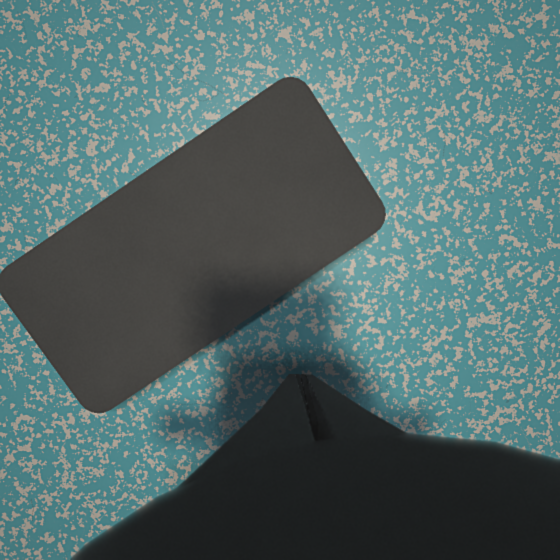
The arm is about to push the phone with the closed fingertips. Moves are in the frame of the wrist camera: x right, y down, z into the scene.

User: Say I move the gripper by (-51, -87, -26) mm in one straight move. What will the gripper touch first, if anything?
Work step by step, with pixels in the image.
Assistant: Path of the gripper's tip: (299, 391) to (137, 139)
Height above the table: 4 mm to 25 mm
Nothing is in the way.
Answer: Nothing

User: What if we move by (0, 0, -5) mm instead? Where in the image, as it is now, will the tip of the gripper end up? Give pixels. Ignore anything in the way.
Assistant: (300, 396)

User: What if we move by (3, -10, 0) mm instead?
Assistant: (307, 365)
